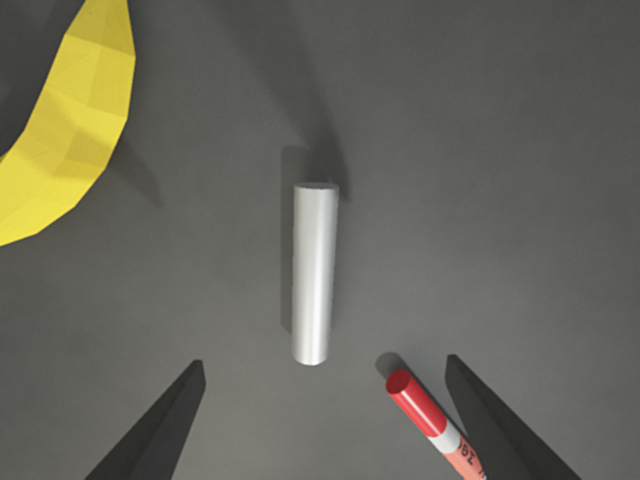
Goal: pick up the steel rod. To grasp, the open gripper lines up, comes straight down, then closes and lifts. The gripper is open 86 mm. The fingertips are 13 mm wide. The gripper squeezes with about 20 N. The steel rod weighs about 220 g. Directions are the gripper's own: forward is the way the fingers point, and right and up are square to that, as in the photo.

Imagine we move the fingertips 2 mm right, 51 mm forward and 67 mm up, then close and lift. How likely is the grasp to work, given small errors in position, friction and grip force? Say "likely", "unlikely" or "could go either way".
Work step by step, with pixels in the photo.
Open fingertips: (226, 165) and (422, 160)
Their height above the table: 11 mm
Way in: clear.
Between the pads: nothing. They close 3 mm to the side of it.
Answer: unlikely
